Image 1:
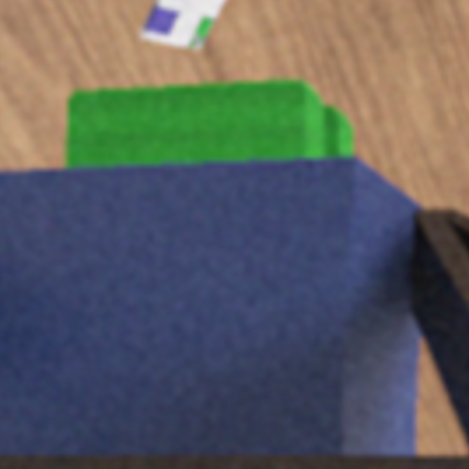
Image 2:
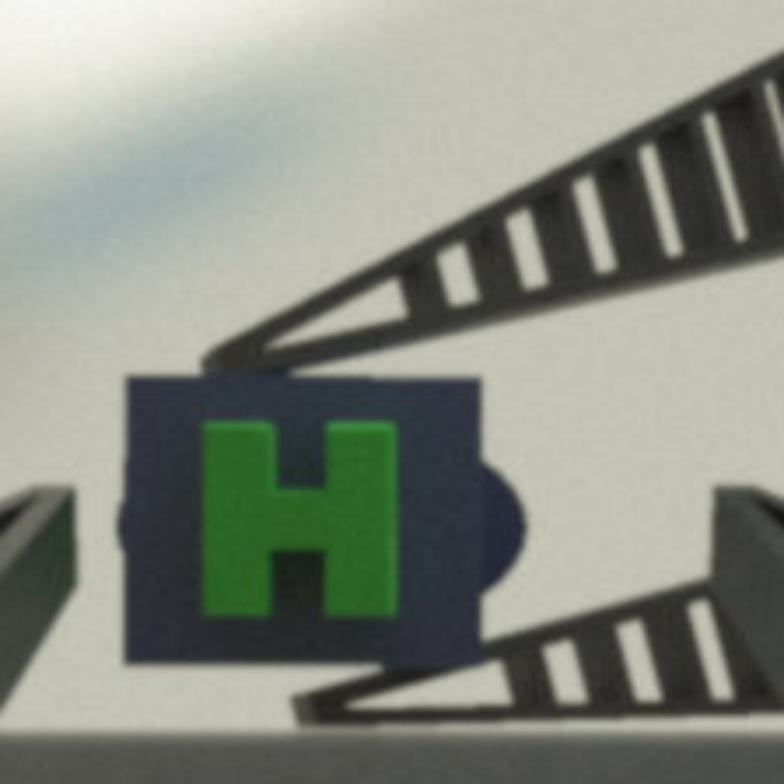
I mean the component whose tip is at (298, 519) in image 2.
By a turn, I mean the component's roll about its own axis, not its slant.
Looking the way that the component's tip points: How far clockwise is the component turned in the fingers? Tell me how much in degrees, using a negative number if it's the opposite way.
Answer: -15.4

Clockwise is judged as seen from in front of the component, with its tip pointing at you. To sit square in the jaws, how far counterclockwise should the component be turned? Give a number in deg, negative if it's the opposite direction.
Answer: 15.4
